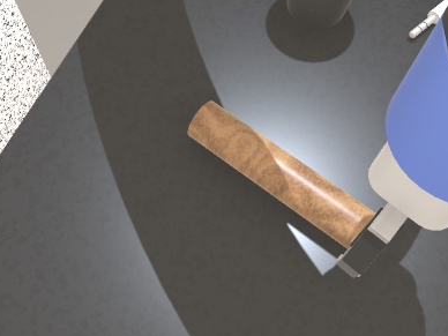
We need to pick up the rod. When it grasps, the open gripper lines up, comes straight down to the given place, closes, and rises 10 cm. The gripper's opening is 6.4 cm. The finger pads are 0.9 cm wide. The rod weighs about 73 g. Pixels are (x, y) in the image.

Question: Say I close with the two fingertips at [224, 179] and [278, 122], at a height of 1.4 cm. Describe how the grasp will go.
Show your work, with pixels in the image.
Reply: Way in: clear.
The fingers overlap it by 1.8 cm from their tips.
Width at the pads: 3.2 cm
Once gripped, the pads press on it head-on.
Weight: about 73 g
Center of mass: [278, 172], 2.7 cm horizontally from the middle of where it's gripped
The pads can hold that.
Answer: It's held firmly, and lifts cleanly.
